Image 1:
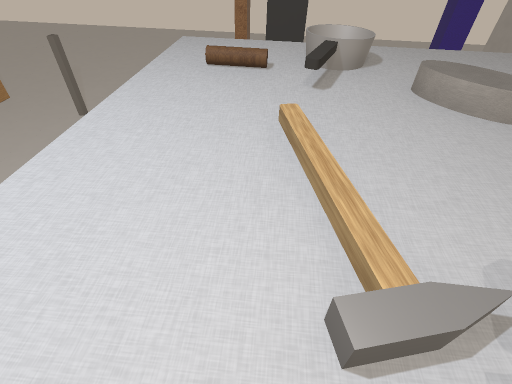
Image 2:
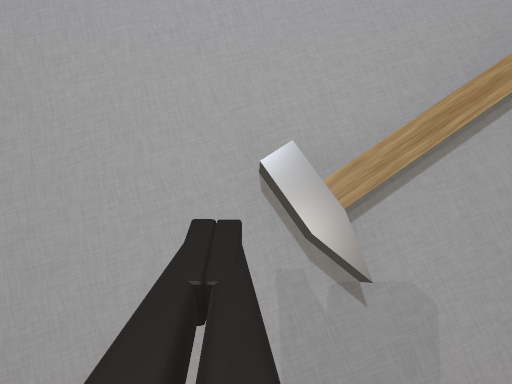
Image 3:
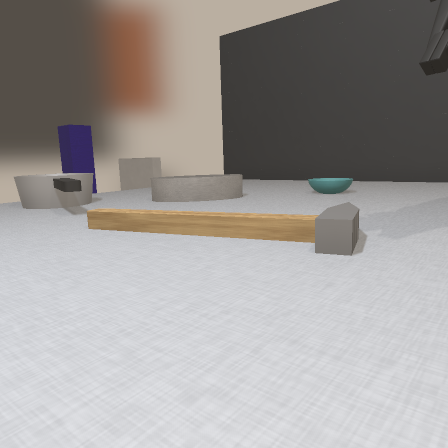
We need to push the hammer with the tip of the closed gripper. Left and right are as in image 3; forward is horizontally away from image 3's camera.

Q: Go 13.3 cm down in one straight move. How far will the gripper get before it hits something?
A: About 12.5 cm
